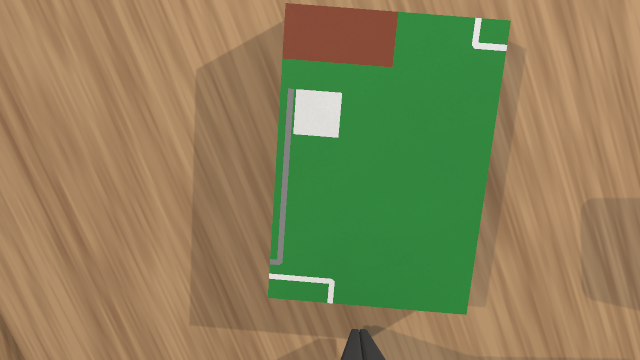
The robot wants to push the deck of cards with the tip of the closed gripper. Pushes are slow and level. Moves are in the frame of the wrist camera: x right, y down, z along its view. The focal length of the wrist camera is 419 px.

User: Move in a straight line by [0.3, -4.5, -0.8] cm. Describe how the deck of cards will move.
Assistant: It slides along with almost no turn.
